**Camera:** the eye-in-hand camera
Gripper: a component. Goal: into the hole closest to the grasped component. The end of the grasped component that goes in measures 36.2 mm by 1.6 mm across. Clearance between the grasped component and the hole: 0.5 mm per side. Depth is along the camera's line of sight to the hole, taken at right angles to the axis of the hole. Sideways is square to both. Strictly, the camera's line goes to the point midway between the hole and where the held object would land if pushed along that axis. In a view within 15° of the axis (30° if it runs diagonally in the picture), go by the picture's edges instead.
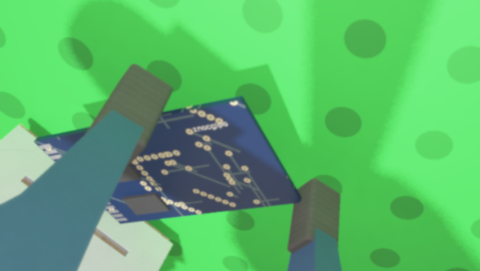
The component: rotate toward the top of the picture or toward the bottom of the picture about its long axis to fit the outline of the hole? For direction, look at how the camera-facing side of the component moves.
Up
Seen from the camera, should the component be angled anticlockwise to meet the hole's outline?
No
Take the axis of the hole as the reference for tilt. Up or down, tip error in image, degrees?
Up 21°
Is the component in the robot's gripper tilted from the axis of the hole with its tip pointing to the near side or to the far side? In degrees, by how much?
5 deg to the near side
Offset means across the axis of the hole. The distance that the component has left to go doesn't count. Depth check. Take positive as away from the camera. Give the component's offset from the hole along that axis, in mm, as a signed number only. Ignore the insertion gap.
-1
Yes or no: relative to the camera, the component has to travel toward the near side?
No
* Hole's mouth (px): [77, 217]
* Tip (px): [81, 184]
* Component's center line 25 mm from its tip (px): [155, 172]
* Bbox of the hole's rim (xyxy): [20, 174, 129, 257]
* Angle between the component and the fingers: 86 deg
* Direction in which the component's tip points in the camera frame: [-0.94, 0.15, 0.31]
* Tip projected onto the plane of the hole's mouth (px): [58, 202]
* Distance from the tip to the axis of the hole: 7 mm
